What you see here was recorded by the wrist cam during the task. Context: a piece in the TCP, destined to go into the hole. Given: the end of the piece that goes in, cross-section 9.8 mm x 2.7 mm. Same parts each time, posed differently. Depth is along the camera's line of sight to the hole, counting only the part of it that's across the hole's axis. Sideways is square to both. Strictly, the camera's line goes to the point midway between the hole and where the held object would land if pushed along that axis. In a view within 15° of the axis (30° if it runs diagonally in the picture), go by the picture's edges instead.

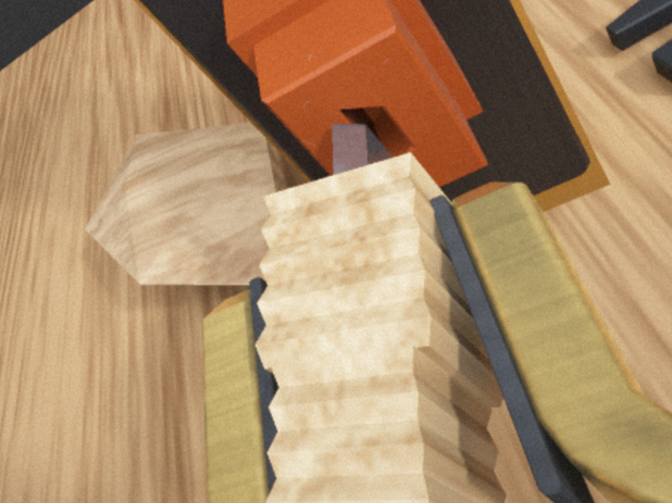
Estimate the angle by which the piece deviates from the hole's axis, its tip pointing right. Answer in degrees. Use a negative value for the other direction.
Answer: 11
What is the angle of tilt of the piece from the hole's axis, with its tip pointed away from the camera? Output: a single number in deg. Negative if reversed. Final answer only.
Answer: -6
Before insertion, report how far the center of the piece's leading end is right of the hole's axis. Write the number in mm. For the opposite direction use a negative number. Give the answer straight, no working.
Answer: -2
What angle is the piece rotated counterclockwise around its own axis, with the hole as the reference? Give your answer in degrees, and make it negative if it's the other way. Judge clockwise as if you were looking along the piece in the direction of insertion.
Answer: 0
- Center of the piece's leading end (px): [367, 144]
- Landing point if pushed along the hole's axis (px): [366, 139]

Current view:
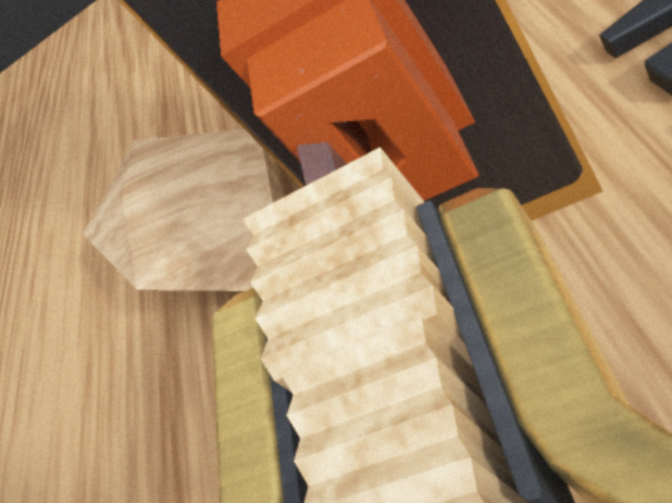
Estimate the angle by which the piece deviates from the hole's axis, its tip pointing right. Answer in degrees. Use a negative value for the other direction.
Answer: -2
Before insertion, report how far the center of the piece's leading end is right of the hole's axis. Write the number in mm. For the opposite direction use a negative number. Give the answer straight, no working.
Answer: -5
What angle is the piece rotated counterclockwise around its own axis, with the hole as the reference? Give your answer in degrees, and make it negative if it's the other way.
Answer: 0
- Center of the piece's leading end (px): [331, 164]
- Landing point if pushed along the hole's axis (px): [331, 162]

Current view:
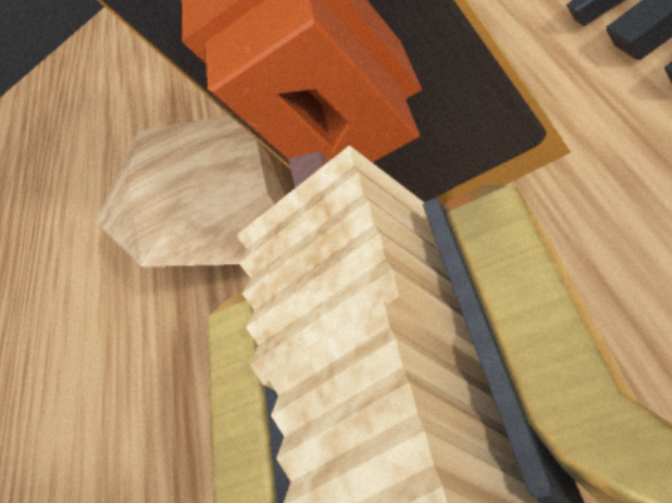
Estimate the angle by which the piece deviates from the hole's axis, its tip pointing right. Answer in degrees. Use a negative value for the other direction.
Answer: -2
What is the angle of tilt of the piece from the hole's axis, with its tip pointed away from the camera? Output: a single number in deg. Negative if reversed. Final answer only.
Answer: 5
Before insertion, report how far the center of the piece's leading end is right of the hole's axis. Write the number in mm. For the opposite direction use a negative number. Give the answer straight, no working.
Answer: 0
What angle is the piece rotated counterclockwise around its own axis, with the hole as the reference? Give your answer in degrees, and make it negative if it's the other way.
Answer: 7
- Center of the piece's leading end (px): [329, 172]
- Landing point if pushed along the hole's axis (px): [316, 117]
